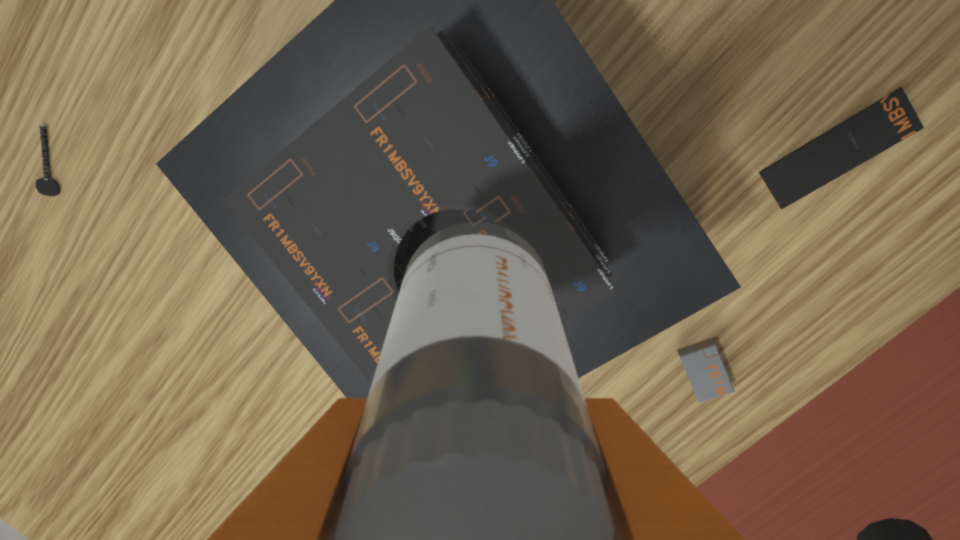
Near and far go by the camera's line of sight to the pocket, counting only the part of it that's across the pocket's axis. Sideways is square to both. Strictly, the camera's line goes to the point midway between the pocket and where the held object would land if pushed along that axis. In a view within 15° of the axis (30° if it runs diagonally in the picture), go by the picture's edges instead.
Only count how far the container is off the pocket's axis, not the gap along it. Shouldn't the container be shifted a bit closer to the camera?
No
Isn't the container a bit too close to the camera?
Yes
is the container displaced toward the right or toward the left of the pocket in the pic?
toward the right
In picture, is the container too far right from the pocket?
Yes
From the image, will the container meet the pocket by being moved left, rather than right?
Yes
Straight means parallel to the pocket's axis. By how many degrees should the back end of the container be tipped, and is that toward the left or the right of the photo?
10°, toward the left.
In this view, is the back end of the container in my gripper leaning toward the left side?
No
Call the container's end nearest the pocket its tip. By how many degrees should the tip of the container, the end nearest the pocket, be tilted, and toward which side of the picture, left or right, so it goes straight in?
10° to the right
